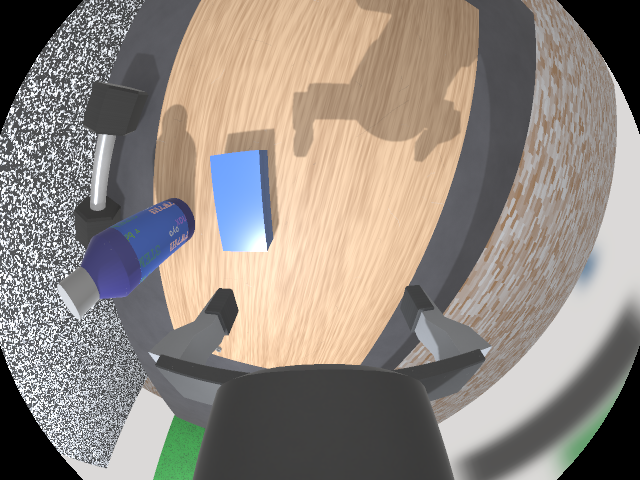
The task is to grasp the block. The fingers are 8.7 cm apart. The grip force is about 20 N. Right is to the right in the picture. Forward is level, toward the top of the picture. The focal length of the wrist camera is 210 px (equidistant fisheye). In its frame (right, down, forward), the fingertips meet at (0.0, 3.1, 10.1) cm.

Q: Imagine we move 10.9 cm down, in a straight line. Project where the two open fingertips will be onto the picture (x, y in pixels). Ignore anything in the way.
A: (273, 227) and (362, 226)

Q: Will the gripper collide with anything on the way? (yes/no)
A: yes
